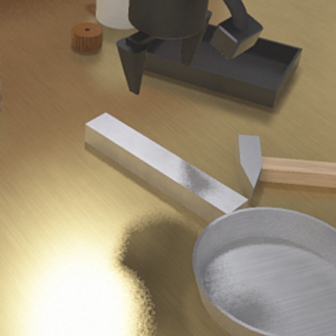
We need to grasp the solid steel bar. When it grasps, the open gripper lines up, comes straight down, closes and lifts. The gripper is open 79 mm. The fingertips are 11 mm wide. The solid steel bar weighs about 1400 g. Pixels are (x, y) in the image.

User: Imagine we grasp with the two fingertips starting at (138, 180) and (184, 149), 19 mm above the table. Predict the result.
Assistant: It's held firmly, and lifts cleanly.
